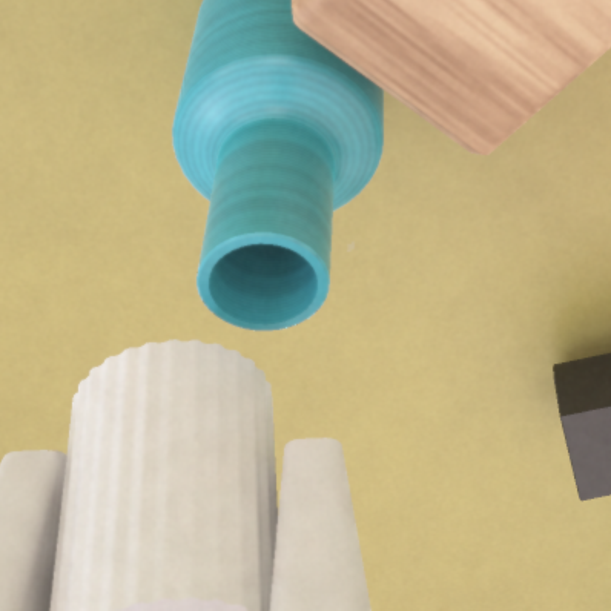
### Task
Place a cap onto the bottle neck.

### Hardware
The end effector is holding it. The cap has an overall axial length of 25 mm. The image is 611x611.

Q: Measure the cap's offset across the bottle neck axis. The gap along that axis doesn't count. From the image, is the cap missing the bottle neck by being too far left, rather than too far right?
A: Yes
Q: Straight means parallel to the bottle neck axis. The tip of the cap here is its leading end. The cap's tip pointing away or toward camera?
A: toward
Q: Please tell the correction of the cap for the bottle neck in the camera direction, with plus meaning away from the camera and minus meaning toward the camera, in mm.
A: -13 mm
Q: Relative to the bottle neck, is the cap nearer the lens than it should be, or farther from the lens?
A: Farther
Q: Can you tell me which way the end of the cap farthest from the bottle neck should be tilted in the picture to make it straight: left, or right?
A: Left
